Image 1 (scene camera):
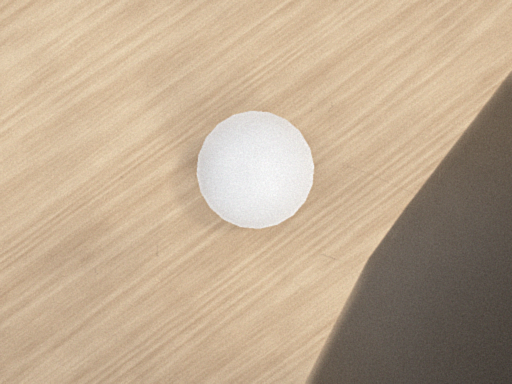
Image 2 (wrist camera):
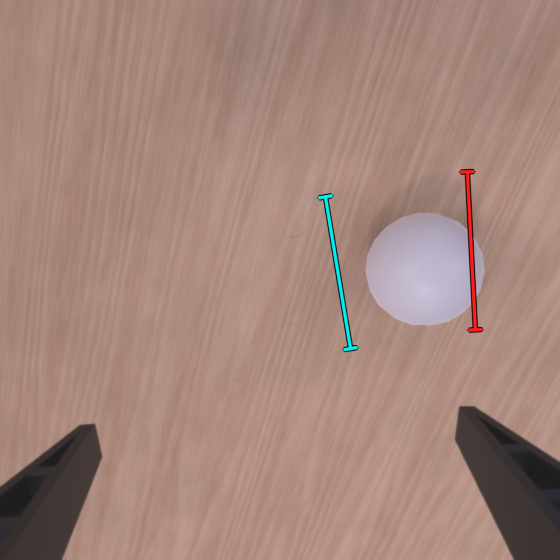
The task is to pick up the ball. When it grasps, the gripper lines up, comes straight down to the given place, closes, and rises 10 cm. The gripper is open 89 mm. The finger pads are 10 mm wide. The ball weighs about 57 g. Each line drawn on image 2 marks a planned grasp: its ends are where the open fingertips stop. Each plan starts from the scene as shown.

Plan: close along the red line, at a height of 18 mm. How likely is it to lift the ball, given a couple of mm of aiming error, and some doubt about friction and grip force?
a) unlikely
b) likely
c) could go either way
a

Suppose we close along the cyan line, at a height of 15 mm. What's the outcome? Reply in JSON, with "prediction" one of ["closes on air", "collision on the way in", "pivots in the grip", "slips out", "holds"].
{"prediction": "closes on air"}
